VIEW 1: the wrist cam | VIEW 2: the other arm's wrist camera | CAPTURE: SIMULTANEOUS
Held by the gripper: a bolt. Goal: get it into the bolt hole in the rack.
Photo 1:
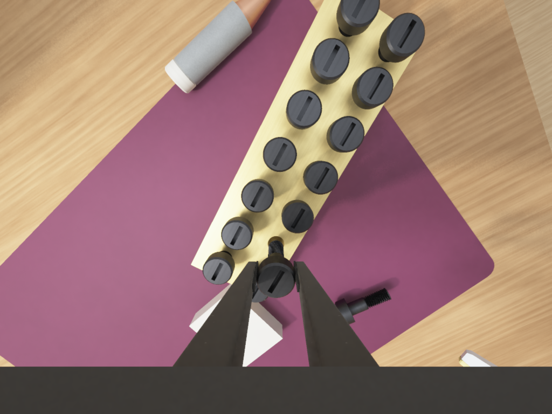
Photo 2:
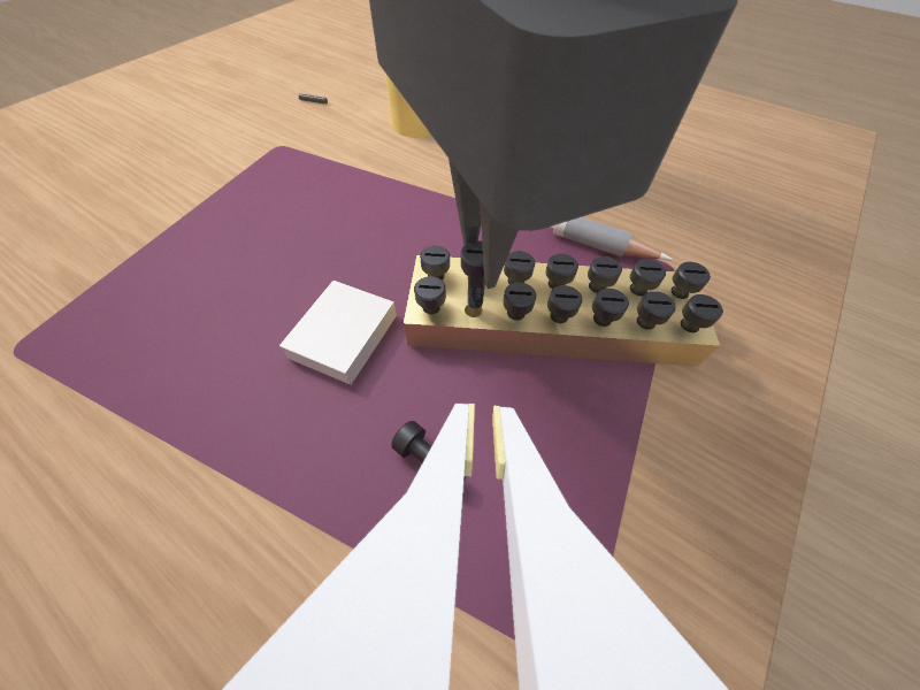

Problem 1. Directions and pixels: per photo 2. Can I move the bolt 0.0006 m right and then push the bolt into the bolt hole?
No. That move goes the wrong way. Shift the bolt 0.0006 m left. Then push it straight in.
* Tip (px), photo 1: (276, 246)
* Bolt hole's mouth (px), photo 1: (276, 243)
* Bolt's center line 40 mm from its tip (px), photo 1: (276, 279)
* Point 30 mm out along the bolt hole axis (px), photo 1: (275, 264)
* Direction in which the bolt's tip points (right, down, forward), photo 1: [0.00, -0.23, 0.97]
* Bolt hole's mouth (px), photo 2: (473, 310)
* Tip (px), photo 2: (475, 302)
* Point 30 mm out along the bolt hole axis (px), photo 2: (475, 277)
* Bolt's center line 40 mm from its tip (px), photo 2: (478, 255)
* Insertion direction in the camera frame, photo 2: [-0.01, 0.54, 0.84]
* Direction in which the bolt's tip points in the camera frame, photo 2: [-0.01, 0.54, 0.84]
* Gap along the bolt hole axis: 0.0068 m
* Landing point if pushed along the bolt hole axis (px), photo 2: (474, 309)
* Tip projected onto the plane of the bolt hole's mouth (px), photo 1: (276, 242)
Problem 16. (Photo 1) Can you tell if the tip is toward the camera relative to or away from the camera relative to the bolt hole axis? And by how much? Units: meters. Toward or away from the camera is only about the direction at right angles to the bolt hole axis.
Toward, 0.0007 m
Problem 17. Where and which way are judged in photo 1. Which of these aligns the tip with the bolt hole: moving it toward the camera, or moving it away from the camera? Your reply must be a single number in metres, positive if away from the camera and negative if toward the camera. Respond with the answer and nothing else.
0.0007
